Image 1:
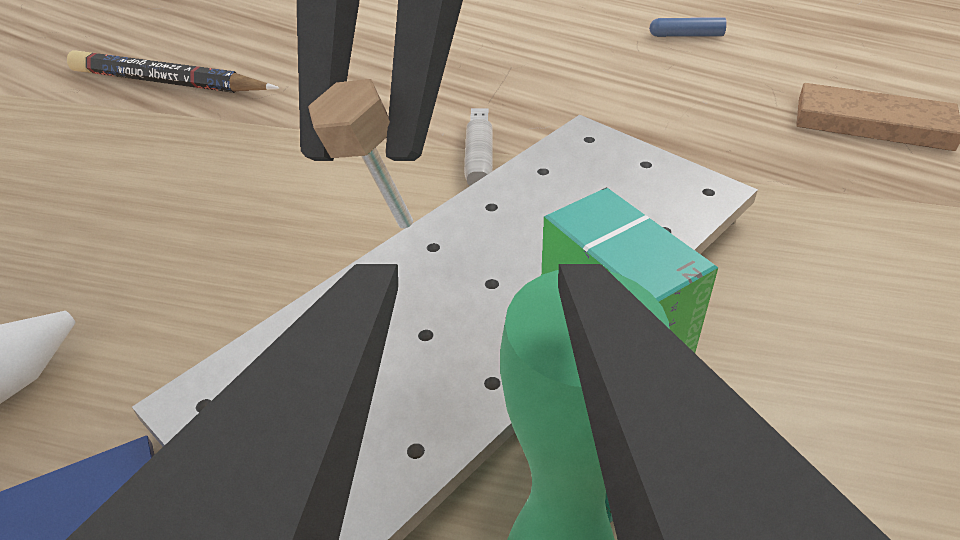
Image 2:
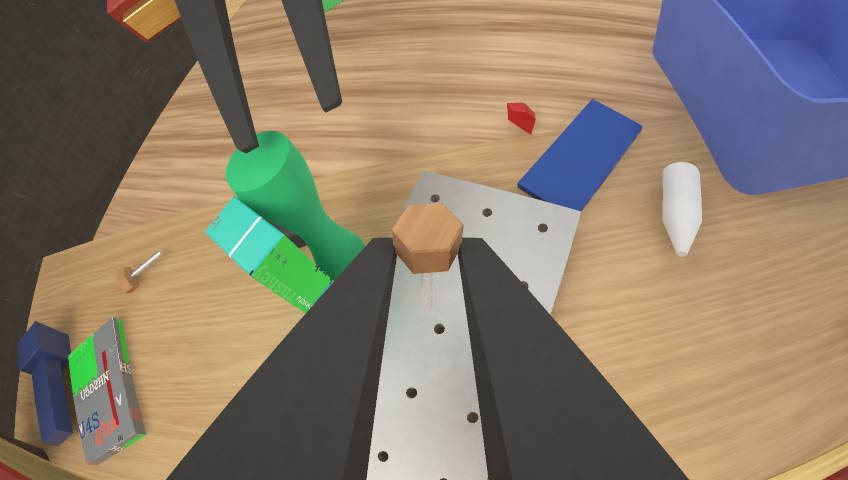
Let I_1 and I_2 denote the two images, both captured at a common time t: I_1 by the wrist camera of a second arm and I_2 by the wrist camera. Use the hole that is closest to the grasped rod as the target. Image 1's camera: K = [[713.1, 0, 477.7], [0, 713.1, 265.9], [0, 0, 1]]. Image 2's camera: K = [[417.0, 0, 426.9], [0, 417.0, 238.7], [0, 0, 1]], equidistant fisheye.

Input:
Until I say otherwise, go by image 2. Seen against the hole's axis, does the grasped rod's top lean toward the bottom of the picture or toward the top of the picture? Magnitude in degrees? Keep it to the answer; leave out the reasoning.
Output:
up, 11°

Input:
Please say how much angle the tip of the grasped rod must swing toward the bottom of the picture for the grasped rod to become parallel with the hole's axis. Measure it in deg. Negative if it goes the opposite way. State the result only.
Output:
-11

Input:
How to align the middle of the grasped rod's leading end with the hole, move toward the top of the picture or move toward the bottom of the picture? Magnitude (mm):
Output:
up, 2.5 mm

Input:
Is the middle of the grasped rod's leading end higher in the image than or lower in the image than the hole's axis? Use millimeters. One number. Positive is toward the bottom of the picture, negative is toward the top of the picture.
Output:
2.5

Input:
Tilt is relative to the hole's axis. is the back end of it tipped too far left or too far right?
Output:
right

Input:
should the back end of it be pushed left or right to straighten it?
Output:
left
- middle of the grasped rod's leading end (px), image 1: [405, 222]
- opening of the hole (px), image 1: [425, 335]
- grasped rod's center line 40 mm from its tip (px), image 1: [345, 107]
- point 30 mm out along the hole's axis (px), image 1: [417, 263]
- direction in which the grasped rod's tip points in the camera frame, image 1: [0.28, 0.62, 0.73]
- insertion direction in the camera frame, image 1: [0.03, 0.73, 0.68]
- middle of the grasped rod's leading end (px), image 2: [427, 305]
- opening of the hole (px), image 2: [439, 328]
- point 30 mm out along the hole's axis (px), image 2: [425, 308]
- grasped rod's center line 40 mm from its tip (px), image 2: [427, 229]
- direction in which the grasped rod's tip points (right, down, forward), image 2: [0.00, 0.62, 0.79]
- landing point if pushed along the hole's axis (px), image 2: [447, 333]
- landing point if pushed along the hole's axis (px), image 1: [419, 327]

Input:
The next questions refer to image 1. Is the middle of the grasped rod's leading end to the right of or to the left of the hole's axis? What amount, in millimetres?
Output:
left, 1.8 mm
